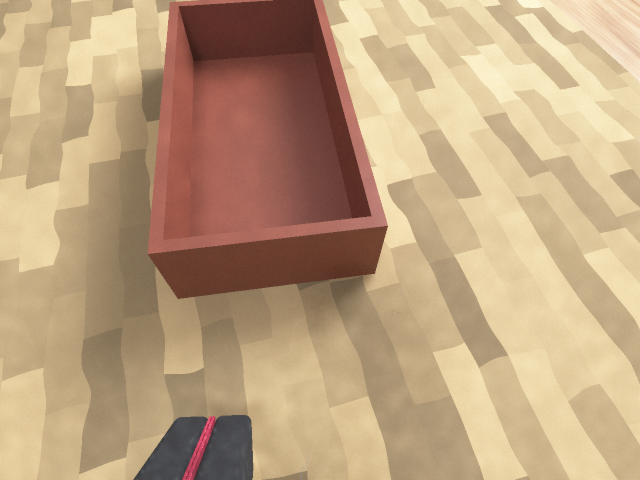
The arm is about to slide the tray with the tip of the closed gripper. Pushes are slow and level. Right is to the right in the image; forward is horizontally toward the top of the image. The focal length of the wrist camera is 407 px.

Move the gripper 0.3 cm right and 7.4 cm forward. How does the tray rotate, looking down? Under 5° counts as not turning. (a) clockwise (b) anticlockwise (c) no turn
c

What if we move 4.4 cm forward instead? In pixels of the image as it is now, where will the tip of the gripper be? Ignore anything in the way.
(233, 288)
